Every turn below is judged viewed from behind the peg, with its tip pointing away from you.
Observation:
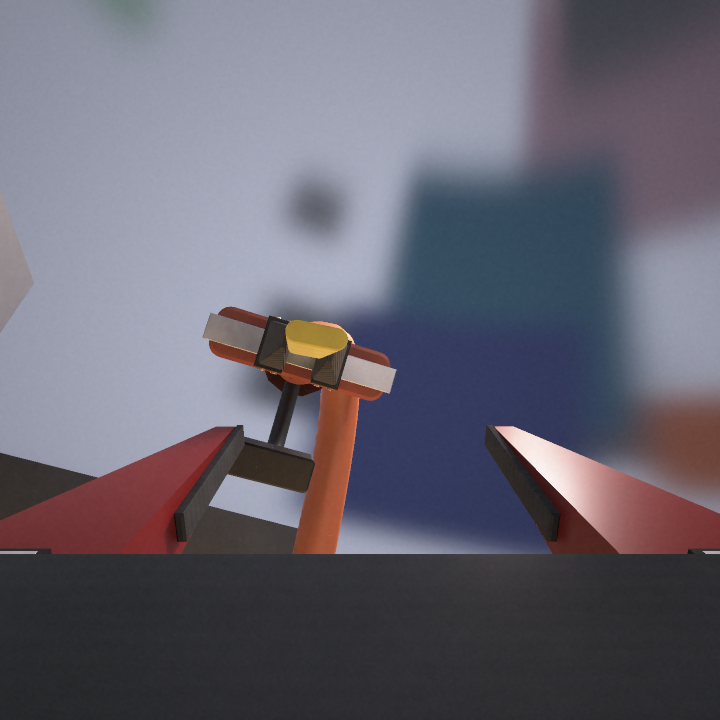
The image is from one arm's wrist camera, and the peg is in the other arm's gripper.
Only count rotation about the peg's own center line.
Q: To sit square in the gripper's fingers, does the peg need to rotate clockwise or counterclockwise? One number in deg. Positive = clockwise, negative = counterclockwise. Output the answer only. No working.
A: -6

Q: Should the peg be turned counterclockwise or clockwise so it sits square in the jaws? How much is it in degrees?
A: counterclockwise, 6°
